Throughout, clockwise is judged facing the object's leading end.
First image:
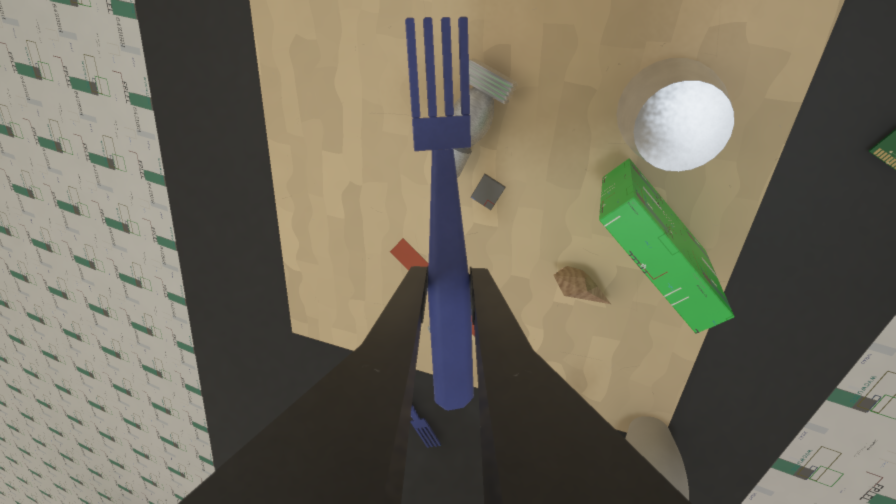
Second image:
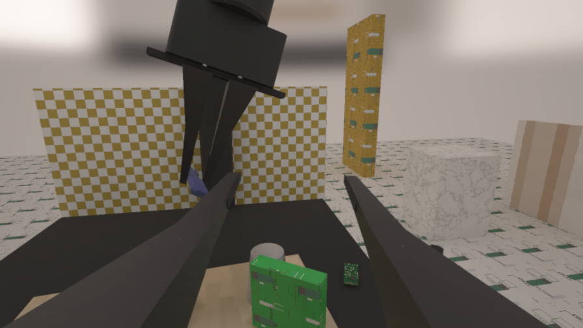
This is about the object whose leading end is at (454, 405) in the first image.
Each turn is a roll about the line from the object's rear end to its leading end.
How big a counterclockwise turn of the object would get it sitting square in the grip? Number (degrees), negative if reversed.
14.1
